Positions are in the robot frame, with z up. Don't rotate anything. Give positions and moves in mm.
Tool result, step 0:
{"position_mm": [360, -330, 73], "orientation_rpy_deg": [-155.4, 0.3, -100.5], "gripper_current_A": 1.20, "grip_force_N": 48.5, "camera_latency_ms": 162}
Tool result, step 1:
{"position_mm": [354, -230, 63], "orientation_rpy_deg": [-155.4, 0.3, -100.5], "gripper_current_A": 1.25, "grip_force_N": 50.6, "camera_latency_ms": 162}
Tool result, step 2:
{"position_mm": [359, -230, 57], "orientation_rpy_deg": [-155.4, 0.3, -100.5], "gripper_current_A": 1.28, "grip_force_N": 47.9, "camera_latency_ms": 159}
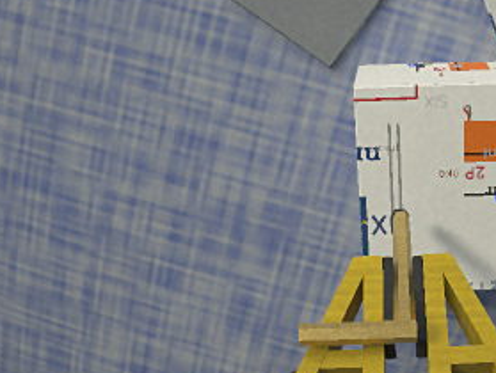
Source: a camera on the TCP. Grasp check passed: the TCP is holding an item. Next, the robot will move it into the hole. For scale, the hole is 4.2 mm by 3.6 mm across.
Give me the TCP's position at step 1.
[354, -230, 63]

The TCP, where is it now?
[359, -230, 57]
